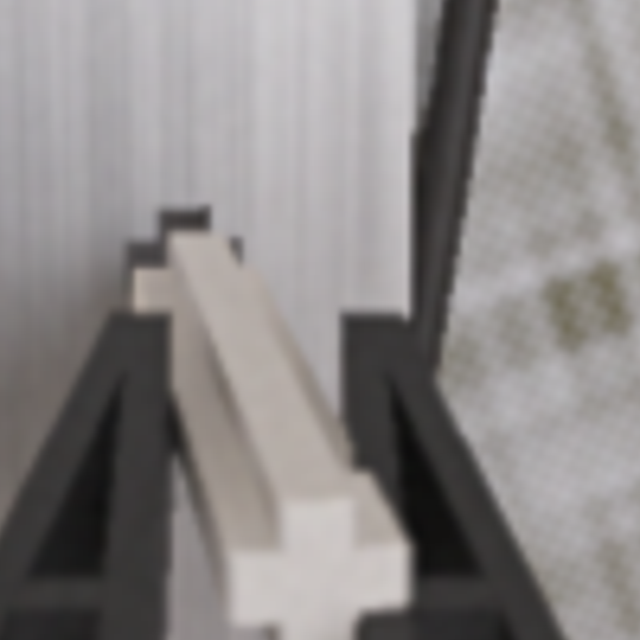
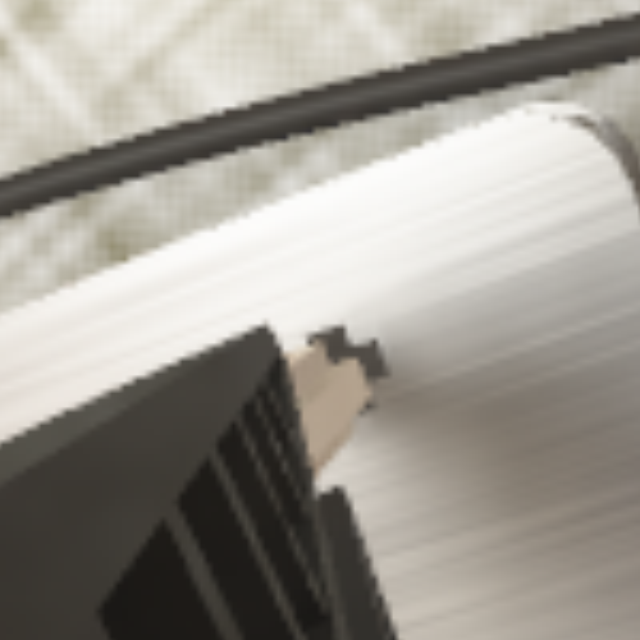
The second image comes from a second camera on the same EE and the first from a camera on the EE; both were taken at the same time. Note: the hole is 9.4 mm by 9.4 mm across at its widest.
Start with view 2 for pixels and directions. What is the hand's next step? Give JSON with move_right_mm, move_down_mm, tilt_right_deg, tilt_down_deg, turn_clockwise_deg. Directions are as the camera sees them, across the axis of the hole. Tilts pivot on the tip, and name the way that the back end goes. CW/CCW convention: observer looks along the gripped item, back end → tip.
{"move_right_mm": 0.0, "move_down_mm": 0.1, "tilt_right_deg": 0, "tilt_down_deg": 0, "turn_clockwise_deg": 0}
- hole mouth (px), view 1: (183, 265)
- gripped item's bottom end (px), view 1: (196, 292)
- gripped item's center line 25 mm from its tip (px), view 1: (234, 386)
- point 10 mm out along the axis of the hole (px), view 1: (196, 296)
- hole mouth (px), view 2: (340, 373)
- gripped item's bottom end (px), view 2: (321, 391)
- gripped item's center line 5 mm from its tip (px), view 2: (308, 403)
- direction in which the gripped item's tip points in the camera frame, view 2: [0.26, -0.22, 0.94]
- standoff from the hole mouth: 8.6 mm
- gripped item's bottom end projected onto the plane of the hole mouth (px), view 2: (340, 372)
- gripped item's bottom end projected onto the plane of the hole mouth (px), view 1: (185, 265)
